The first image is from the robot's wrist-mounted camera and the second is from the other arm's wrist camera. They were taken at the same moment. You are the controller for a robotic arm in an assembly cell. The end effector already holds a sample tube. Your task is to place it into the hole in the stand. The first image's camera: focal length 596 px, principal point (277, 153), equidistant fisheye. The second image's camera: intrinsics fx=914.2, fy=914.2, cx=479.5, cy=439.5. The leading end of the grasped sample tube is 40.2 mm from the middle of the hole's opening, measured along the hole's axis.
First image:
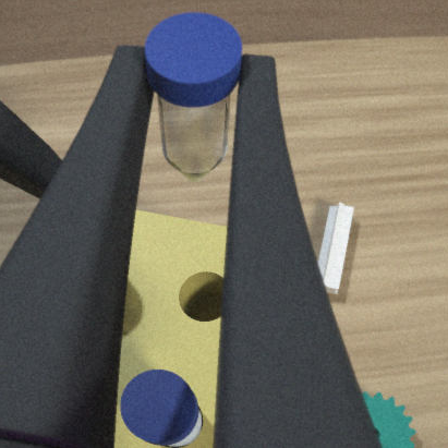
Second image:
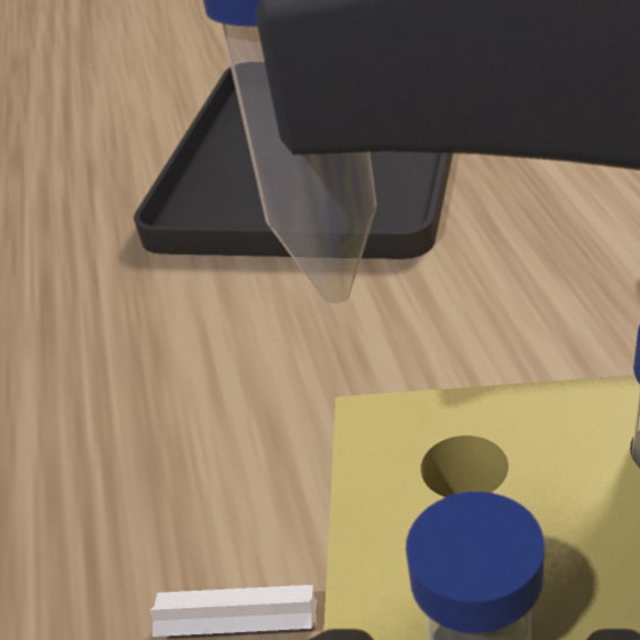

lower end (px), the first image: (195, 175)
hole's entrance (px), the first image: (205, 296)
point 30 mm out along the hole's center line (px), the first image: (192, 255)
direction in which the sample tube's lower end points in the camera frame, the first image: [-0.11, 0.54, 0.83]
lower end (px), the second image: (336, 296)
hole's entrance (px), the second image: (464, 466)
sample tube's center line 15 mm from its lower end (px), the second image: (319, 198)
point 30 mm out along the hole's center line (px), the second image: (456, 333)
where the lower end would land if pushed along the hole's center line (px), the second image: (369, 484)
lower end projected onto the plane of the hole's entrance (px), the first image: (210, 243)

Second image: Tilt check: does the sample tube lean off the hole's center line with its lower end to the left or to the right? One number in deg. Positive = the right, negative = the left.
1

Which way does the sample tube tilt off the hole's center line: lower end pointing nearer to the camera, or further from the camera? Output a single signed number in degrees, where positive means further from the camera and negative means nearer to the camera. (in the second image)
-6

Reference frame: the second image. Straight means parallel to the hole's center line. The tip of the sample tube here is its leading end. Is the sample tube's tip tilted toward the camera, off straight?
Yes.

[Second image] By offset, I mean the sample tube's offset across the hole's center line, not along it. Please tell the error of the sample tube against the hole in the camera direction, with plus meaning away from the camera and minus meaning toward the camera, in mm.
-1 mm

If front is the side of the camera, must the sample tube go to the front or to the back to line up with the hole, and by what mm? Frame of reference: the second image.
To the back, 1 mm.
